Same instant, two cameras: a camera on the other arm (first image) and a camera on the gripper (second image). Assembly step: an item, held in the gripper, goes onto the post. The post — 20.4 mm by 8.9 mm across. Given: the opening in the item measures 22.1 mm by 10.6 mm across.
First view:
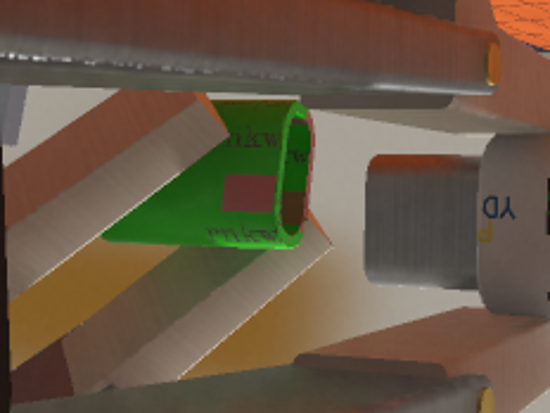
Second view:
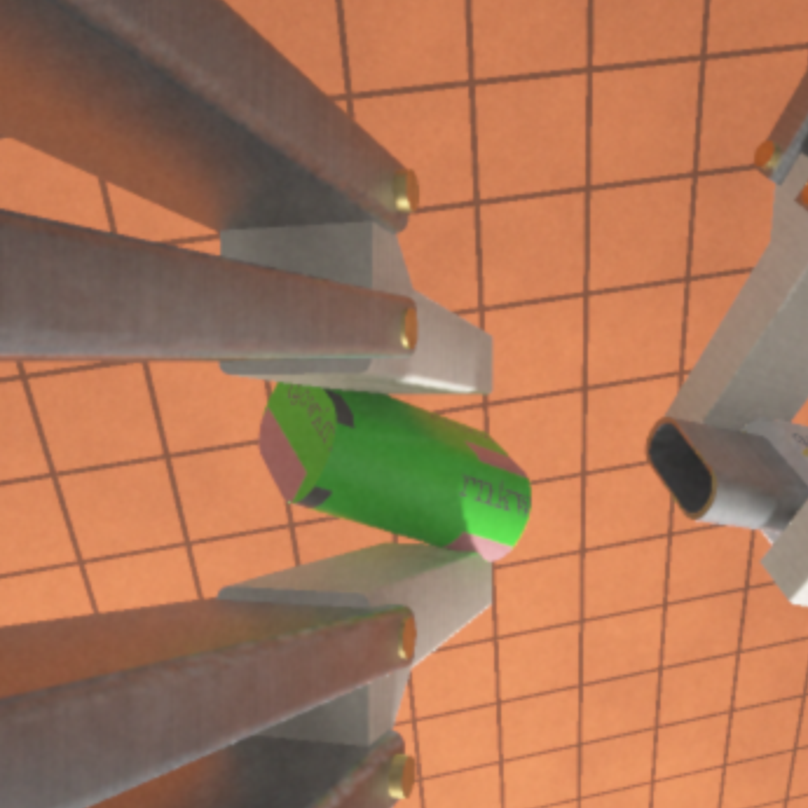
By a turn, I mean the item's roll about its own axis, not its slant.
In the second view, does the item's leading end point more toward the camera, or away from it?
away
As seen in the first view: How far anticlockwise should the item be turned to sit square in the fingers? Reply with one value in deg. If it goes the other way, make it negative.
-27
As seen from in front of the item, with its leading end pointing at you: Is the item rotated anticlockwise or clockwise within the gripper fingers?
anticlockwise
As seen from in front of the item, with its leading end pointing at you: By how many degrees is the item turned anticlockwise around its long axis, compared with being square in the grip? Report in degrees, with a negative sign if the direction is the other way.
27
